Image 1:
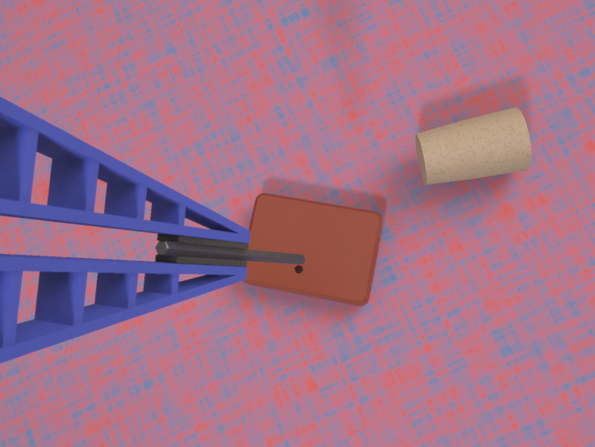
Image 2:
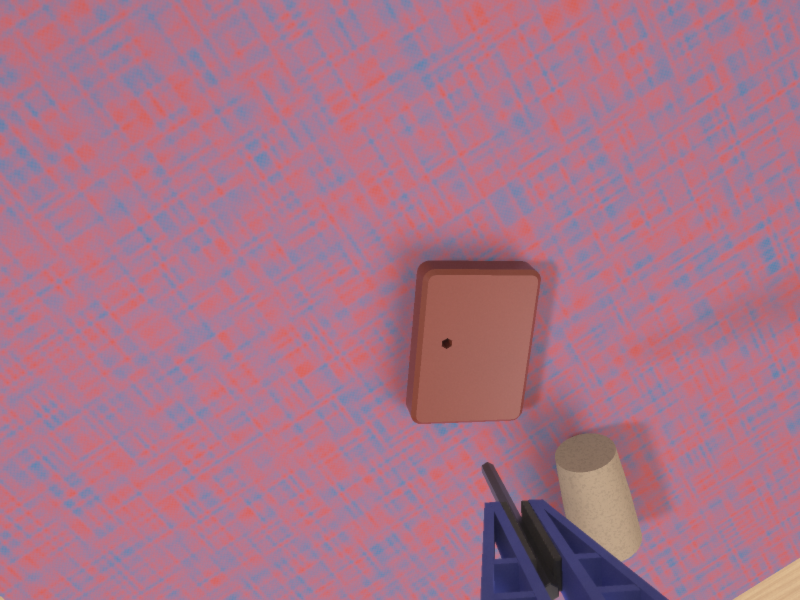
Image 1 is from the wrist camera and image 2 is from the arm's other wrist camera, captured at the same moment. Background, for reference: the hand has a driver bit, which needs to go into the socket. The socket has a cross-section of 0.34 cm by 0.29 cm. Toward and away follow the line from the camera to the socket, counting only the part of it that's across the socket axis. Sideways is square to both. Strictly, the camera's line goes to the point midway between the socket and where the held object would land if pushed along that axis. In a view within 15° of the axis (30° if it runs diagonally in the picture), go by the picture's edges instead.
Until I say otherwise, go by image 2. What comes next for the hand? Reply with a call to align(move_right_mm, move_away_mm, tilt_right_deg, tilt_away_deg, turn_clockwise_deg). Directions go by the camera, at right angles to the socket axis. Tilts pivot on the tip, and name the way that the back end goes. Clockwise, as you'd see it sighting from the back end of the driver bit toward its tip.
align(6.6, -5.9, 0, 18, 5)
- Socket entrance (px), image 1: (298, 269)
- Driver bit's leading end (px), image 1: (300, 259)
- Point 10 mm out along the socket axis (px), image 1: (294, 265)
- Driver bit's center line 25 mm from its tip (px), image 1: (257, 255)
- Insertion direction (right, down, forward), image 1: [0.14, 0.21, 0.97]
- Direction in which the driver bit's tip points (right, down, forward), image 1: [0.42, 0.10, 0.90]
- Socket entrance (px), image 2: (446, 343)
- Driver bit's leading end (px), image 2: (487, 468)
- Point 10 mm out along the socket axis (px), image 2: (456, 358)
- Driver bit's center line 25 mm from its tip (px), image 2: (507, 507)
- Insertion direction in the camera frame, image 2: [-0.20, -0.36, 0.91]
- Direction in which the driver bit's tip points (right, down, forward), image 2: [-0.06, -0.10, 0.99]
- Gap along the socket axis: 50 mm
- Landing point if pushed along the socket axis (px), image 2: (435, 370)
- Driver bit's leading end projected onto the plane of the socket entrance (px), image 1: (320, 280)
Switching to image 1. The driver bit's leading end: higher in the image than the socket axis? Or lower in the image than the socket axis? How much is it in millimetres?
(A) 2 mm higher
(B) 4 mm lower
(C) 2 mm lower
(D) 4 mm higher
B
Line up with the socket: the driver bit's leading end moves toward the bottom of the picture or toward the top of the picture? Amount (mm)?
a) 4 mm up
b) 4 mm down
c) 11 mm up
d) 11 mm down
a
